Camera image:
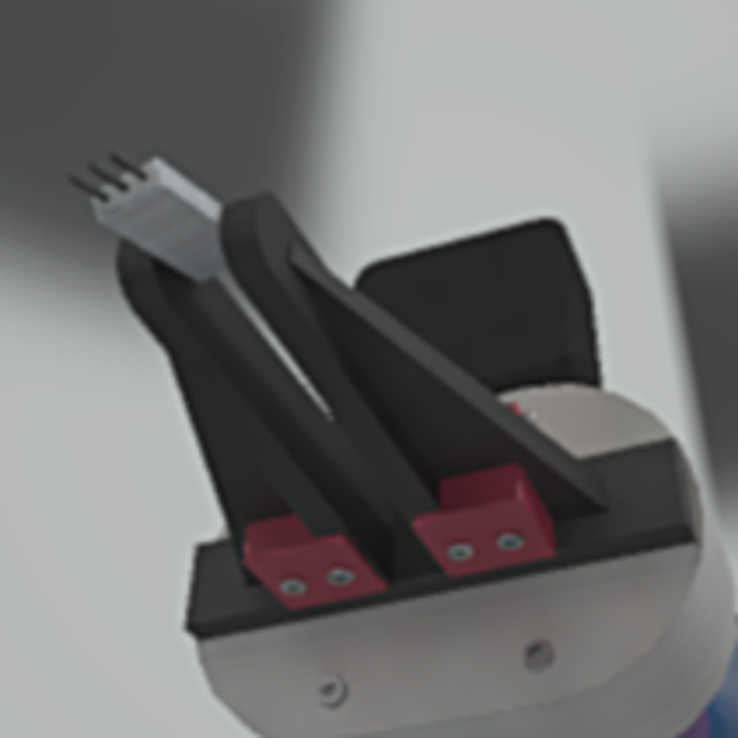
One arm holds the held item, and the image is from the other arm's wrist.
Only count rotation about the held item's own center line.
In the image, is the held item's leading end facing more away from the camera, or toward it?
toward
